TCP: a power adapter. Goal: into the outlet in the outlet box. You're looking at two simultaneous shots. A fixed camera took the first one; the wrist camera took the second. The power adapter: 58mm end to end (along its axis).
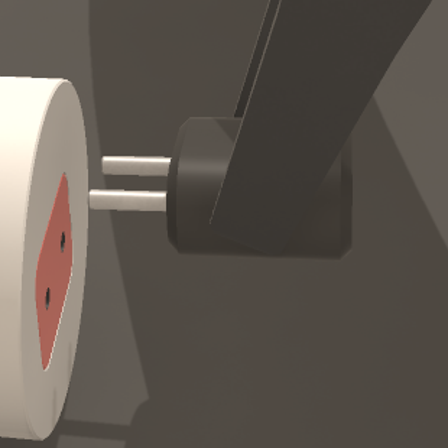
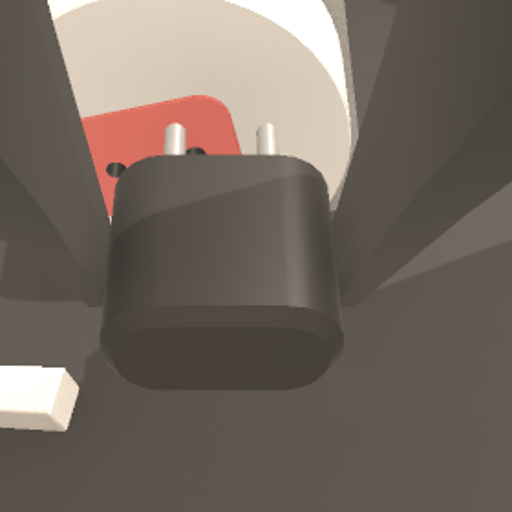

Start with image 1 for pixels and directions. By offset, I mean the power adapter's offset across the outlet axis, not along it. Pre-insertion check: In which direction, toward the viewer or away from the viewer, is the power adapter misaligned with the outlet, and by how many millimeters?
Away from the viewer, 6.4 mm
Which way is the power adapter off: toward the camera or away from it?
Away from the camera, 6.4 mm.
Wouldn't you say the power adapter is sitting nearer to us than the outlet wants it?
No
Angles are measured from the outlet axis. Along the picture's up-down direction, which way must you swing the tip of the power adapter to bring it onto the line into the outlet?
Upward
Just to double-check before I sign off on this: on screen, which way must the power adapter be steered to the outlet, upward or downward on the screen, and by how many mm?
Downward, 20.5 mm
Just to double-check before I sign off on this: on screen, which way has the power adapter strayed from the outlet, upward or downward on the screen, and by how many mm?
Upward, 20.5 mm
